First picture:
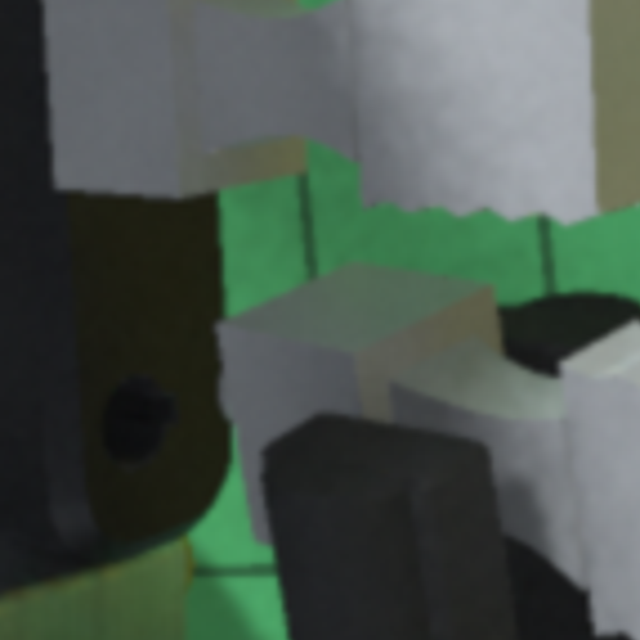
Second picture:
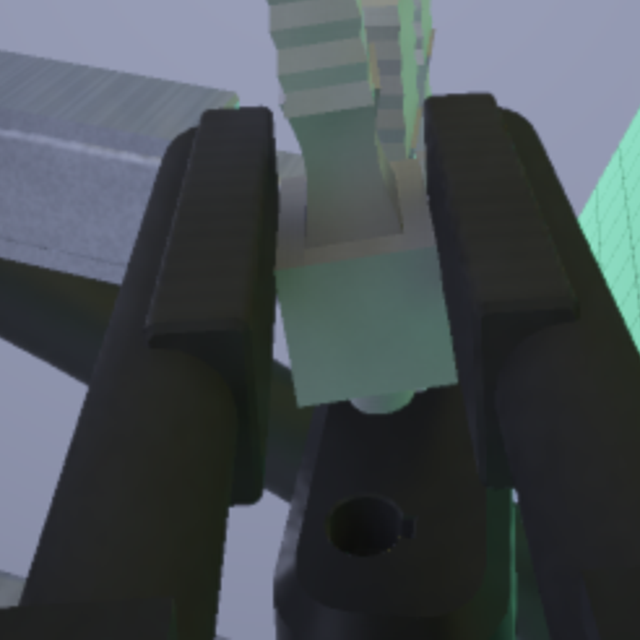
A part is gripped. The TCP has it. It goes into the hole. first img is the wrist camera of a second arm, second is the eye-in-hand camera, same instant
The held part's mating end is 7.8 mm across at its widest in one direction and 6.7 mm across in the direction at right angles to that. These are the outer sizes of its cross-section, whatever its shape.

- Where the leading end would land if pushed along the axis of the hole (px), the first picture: (148, 366)
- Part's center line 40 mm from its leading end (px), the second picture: (317, 3)
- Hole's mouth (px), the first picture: (135, 422)
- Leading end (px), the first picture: (249, 384)
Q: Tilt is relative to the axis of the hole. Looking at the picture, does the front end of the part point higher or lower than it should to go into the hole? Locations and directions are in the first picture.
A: higher
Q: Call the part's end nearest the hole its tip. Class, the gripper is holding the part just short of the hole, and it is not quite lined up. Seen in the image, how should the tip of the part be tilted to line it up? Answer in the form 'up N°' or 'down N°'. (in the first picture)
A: down 2.9°
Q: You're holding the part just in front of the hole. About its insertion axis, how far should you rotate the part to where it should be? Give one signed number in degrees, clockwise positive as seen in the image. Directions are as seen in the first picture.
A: +9.2°
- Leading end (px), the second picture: (382, 391)
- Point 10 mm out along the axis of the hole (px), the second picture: (358, 430)
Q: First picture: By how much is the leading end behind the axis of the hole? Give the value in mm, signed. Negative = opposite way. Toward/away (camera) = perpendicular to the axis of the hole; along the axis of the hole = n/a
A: 0.3
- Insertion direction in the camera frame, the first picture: [-0.68, -0.01, 0.73]
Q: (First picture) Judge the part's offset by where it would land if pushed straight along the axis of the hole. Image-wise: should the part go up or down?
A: Down
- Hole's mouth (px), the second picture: (364, 523)
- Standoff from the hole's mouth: 11.0 mm
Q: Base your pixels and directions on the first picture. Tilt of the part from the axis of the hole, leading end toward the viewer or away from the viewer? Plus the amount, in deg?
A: Away, 4.7 deg
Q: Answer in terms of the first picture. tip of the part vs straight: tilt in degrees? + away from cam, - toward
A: +4.7°
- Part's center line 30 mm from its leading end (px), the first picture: (571, 465)
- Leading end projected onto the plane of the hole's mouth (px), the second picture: (388, 491)
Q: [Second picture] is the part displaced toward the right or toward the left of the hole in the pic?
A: toward the right
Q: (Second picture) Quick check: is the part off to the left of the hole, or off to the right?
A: It's off to the right.
